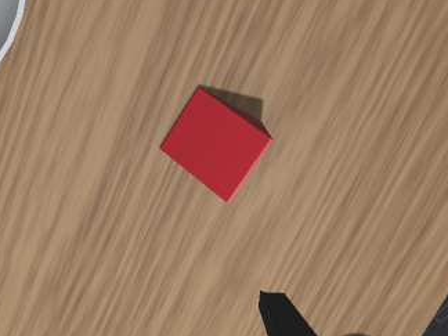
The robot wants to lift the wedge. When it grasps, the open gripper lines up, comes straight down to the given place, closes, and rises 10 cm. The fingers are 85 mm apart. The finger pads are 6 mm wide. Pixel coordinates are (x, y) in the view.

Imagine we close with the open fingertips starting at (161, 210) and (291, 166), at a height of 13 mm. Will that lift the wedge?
No.
